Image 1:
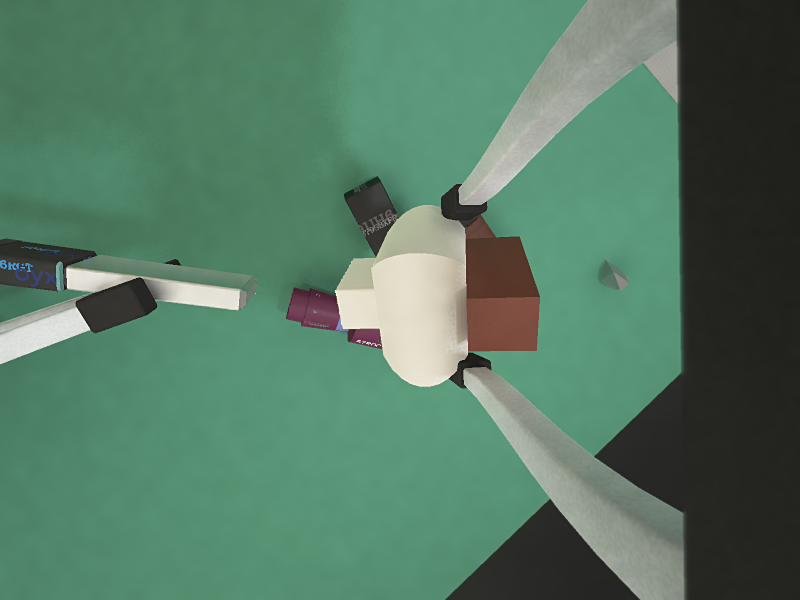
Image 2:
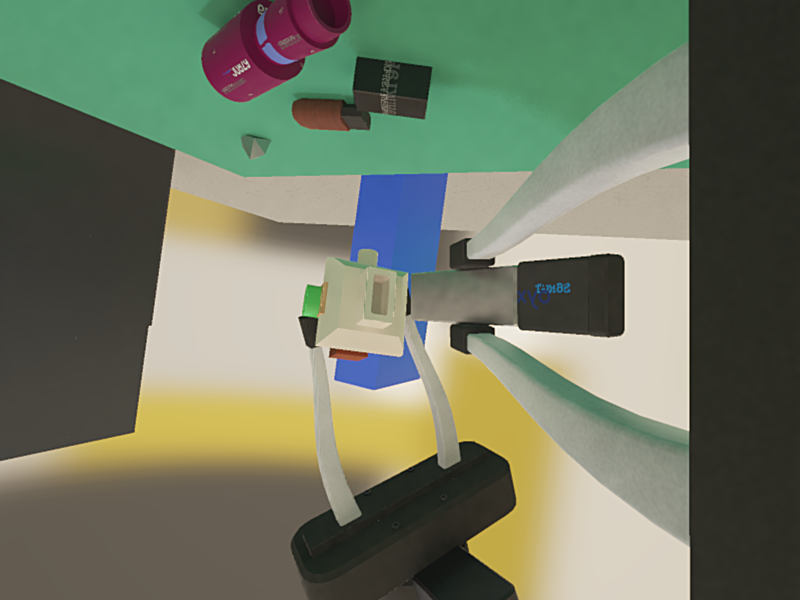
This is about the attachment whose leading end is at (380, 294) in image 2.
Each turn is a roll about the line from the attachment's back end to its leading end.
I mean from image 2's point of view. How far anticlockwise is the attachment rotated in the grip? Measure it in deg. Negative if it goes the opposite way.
-27
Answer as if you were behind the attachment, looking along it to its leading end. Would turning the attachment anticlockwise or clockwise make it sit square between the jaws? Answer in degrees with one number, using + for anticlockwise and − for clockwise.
-27
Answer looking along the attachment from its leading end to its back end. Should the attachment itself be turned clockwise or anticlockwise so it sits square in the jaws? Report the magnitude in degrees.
27° anticlockwise
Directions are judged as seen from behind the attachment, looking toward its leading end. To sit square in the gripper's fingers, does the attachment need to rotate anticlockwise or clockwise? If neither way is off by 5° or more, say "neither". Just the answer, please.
Clockwise
